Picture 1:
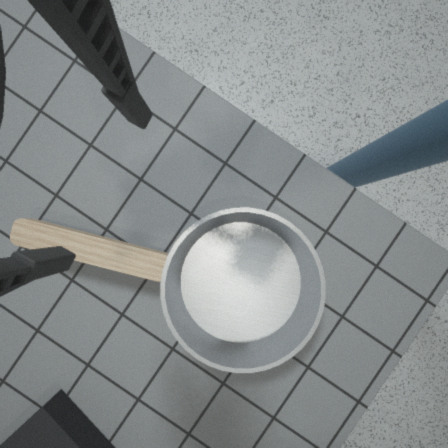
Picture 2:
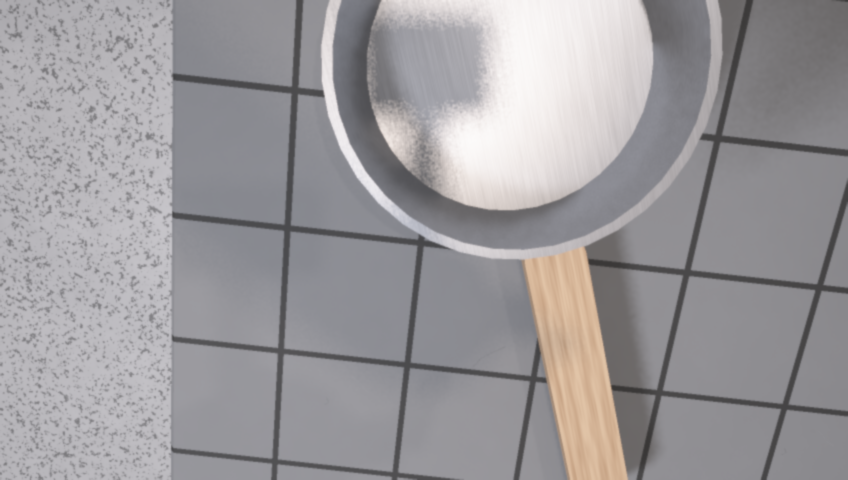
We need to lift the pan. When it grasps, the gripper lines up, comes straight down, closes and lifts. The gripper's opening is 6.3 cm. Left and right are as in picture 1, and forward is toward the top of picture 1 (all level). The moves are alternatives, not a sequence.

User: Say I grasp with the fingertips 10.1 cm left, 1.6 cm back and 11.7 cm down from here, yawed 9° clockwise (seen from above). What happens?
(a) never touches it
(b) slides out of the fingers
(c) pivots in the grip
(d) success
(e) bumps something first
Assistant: c

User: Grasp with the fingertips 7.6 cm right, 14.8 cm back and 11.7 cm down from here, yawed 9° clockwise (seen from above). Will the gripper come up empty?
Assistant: Yes.

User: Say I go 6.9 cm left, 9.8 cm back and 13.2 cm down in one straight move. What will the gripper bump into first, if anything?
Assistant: The pan
